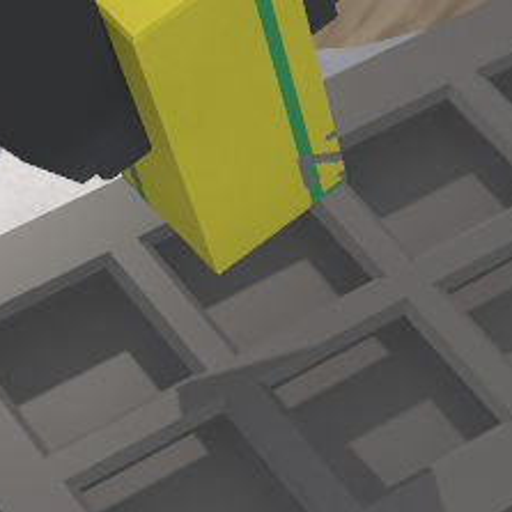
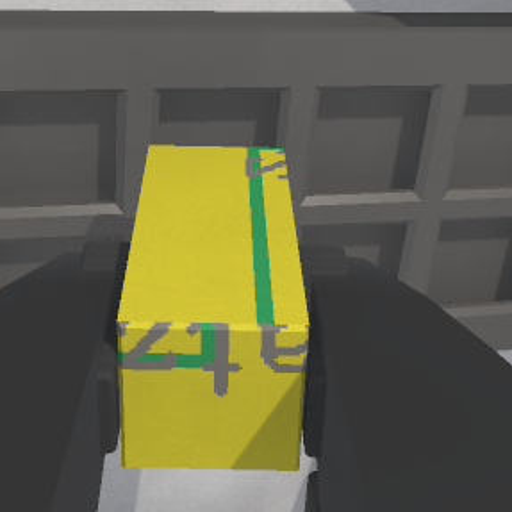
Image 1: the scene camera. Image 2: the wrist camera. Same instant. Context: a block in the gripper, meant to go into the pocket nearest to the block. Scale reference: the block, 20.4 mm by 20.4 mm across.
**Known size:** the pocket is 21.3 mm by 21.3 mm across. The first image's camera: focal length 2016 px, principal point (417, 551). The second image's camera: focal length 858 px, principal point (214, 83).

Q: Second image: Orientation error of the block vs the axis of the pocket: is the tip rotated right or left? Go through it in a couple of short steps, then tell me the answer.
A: Tip at (215, 203)
30 mm back along its center line: (213, 325)
If it were straight, that would be at (260, 330)
The difference has a component of 42.3 px left
At about 8.04 px/mm, that's 42.3 / 8.04 = 5.3 mm
Its tail end leans asin(5.3 / 30) = 10° that way, so its tip points right
So: right
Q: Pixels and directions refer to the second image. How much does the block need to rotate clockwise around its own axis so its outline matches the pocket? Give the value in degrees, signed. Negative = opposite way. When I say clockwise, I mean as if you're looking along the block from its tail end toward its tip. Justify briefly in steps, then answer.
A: Across its tip, its midline runs from (153, 202) to (277, 204)
Matched to the pocket, that would run from (153, 199) to (276, 207)
So it's rolled about 3° counterclockwise
So: 3
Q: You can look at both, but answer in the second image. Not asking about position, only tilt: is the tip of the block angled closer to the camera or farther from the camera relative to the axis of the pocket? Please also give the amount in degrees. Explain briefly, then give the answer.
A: Tip at (215, 203)
30 mm back along its center line: (213, 325)
If it were straight, that would be at (260, 330)
The difference has a component of 18.1 px closer to the camera
At about 6.21 px/mm, that's 18.1 / 6.21 = 2.9 mm
Its tail end leans asin(2.9 / 30) = 6° that way, so its tip points farther from the camera
So: farther, 6°
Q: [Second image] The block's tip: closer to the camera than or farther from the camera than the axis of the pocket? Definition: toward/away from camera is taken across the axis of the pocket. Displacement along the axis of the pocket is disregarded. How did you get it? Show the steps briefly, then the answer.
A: The second image: tip at (215, 203), pocket at (218, 150)
The first image: tip at (235, 181), pocket at (261, 257)
Let g be the gap along the axis, d the offset away from the second image's camera, and s the offset to the right in the second image
s ≈ -3.6 mm
In the second image it looks 7.5 mm out along the axis: 0.51 g + 0.86 d + 0.02 s = 7.5
In the first image it looks 9.5 mm out along the axis: 0.65 g - 0.43 d + 0.63 s = 9.5
Solving: g = 17.2 mm, d = -1.4 mm
So: closer
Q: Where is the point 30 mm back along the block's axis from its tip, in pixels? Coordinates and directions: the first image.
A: (181, 19)
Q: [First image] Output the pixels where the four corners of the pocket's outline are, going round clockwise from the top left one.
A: (150, 239), (283, 174), (373, 274), (239, 345)
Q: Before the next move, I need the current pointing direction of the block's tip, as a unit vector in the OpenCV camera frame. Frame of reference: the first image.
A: [0.12, 0.44, 0.89]
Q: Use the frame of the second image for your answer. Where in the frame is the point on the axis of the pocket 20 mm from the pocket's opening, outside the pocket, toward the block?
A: (243, 212)
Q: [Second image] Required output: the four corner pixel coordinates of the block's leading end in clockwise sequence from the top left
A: (152, 146), (279, 149), (274, 257), (154, 255)
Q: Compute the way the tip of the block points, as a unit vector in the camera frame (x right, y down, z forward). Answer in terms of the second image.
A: [0.01, -0.38, 0.93]
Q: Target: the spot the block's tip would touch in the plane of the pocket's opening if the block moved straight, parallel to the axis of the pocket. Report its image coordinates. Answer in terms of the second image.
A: (196, 151)
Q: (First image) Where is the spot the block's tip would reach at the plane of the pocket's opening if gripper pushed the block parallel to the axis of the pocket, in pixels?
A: (238, 269)
